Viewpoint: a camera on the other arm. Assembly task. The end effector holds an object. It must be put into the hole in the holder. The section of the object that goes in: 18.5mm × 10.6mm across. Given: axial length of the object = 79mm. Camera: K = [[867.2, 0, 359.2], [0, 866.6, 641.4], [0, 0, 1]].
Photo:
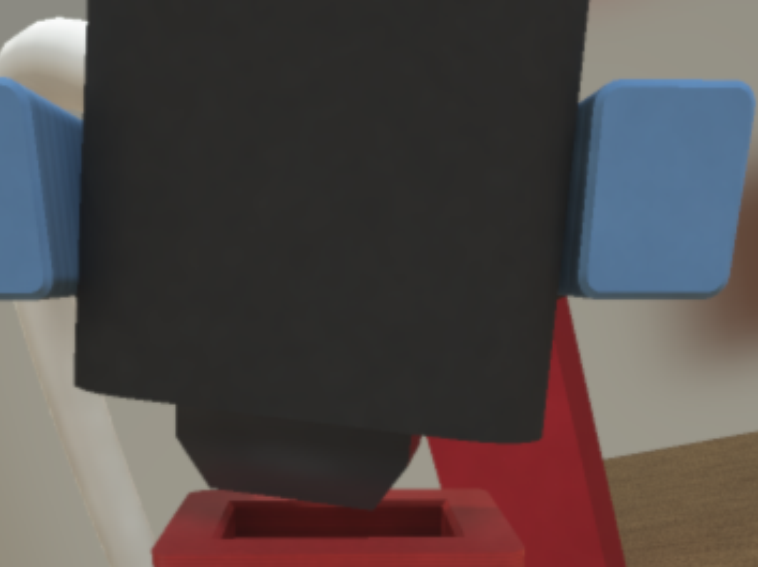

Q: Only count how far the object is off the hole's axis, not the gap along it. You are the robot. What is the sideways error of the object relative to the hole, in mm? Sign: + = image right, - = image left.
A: -3.1 mm
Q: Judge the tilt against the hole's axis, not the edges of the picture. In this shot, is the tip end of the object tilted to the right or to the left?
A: It's tilted to the left.
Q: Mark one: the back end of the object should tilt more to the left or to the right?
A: left
